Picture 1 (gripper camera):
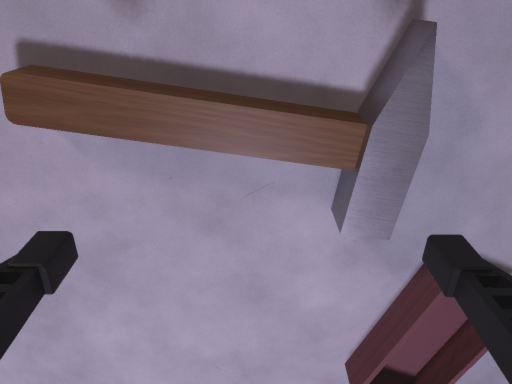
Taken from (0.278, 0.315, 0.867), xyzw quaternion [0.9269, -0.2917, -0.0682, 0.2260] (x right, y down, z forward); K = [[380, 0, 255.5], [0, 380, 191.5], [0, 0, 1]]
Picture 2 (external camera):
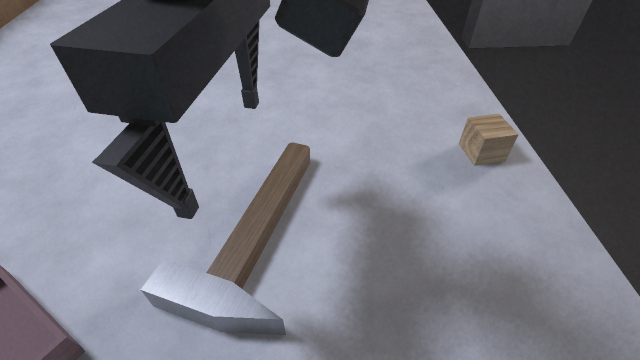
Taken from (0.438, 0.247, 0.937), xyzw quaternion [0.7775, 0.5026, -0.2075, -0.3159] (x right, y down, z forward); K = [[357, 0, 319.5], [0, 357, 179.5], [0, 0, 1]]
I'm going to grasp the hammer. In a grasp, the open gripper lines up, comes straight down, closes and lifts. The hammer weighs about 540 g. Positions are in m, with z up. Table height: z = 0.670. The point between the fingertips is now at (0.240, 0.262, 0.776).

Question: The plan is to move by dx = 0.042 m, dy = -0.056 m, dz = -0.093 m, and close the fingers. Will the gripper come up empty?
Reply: No.

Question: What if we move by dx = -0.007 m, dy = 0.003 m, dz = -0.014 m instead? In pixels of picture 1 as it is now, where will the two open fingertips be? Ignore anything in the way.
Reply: (72, 223) and (381, 226)
